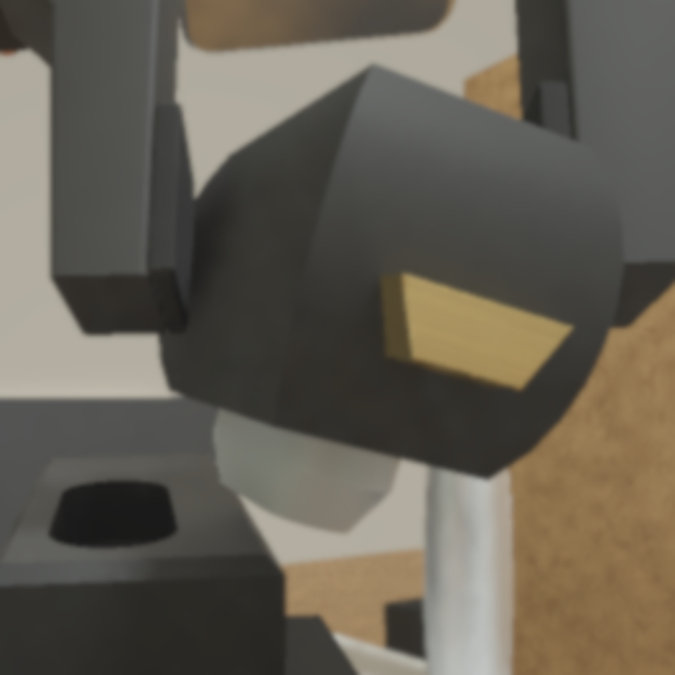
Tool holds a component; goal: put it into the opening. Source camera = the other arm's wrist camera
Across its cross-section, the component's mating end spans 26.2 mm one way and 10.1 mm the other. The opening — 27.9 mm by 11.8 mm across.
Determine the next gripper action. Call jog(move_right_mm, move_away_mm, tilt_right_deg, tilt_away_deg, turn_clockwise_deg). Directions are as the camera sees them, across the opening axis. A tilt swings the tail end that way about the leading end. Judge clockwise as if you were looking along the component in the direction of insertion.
jog(-15.8, 6.5, -16, -5, 10)
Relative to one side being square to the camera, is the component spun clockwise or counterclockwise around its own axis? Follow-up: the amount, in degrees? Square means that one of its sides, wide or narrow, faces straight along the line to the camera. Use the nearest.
24 deg counterclockwise
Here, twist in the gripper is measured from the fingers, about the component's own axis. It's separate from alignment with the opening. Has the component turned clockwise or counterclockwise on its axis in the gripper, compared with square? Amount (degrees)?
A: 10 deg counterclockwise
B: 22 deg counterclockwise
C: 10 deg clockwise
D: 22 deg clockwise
B
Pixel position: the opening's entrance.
[114, 508]
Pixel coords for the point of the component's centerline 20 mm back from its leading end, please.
[340, 288]
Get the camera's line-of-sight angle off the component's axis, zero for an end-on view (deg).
83
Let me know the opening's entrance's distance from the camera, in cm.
8.3 cm
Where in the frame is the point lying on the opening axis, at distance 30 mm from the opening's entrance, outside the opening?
[102, 195]
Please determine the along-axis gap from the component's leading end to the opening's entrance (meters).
0.002
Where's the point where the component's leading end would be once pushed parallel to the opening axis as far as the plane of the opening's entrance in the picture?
[279, 522]
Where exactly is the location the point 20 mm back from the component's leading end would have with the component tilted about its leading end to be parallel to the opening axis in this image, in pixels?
[280, 280]
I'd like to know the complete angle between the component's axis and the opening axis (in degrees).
16
